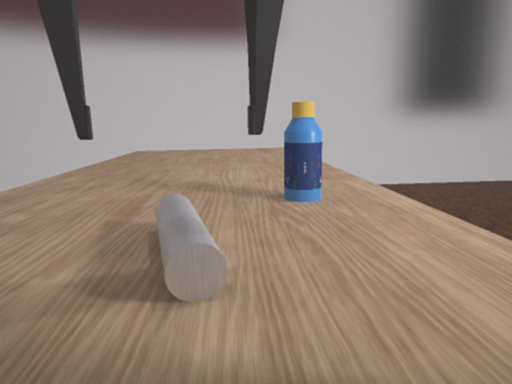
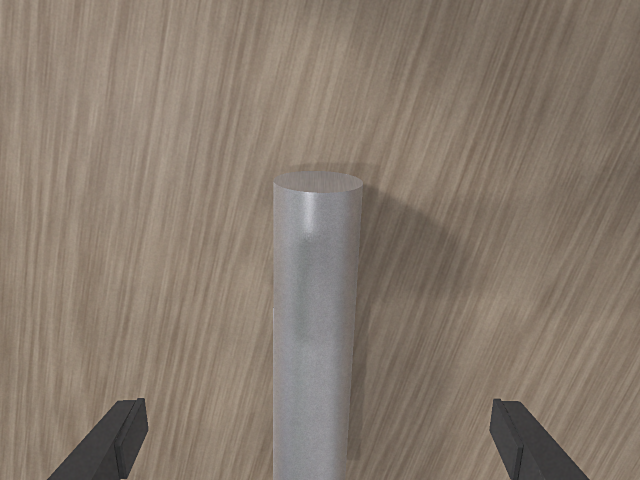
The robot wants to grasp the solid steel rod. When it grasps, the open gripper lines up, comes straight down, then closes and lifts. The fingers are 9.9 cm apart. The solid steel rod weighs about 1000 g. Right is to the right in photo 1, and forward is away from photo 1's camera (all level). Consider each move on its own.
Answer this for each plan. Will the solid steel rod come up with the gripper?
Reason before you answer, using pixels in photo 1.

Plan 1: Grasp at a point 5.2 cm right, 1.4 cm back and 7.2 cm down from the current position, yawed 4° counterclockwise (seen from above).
Open fingertips: (183, 262) and (326, 239)
Their height above the table: 1.7 cm
Way in: a finger hits the solid steel rod at (182, 240).
Answer: No.

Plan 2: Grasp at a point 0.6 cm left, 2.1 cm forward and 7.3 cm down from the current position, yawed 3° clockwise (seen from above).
Open fingertips: (108, 244) and (245, 230)
Their height above the table: 1.5 cm
Way in: clear.
The fingers overlap it by 1.9 cm from their tips.
Width at the pads: 3.3 cm
Once gripped, the pads press on it head-on.
Weight: about 1000 g
Center of mass: (182, 234), 0.2 cm horizontally from the middle of where it's gripped
The pads can hold that.
Answer: Yes.
